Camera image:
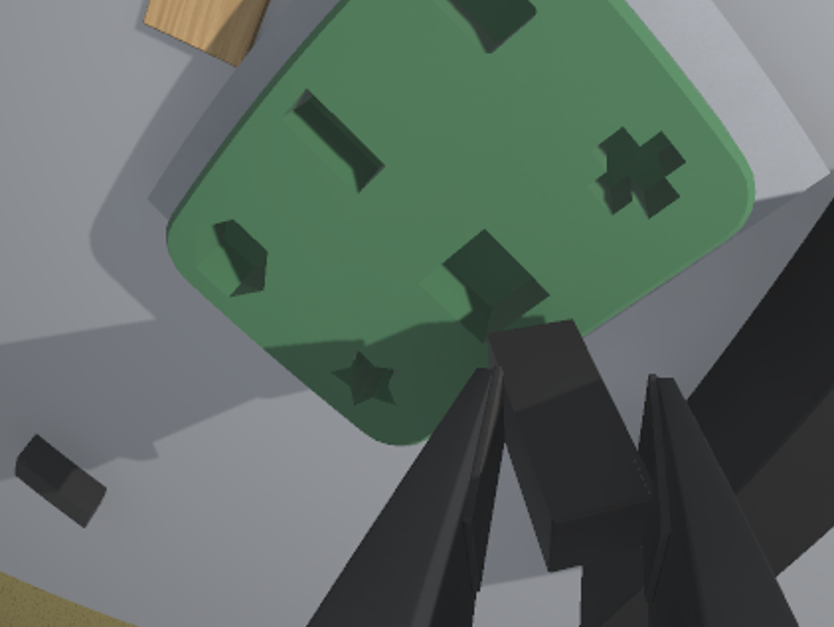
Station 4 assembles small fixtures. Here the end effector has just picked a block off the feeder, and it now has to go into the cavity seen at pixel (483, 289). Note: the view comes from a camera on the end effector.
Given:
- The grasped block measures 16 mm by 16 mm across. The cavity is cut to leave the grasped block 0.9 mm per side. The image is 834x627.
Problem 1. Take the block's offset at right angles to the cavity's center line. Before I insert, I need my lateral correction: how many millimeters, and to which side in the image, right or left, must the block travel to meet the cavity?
11.0 mm, left
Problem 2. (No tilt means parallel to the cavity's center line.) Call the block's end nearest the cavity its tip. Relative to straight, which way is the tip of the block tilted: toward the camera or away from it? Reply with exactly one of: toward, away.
toward
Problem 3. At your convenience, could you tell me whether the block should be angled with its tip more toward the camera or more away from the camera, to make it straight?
Away
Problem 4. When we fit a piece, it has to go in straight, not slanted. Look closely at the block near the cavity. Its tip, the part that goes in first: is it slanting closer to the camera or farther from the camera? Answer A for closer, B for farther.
A
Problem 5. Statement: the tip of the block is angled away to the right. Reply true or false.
false
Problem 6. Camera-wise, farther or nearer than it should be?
Farther
